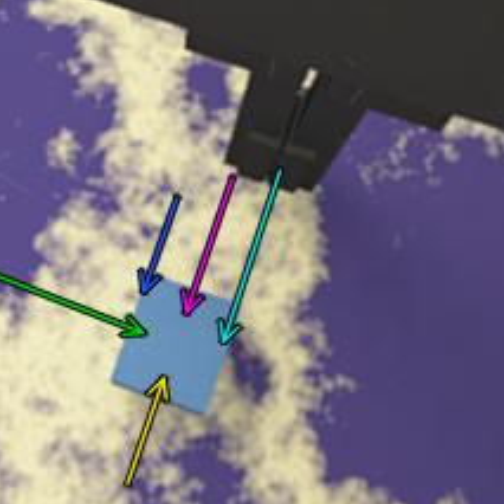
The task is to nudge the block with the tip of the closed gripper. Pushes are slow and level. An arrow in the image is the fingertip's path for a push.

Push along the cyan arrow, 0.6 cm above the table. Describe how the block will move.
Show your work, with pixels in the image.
The push goes from (280, 169) to (223, 341).
In the image, it goes mostly down.
The center of mass is at (175, 345).
The push's line passes right of the center of mass.
Pushing down, right of the center of mass, turns it clockwise.
Answer: It slides, and turns clockwise by about 20° (seen from above).
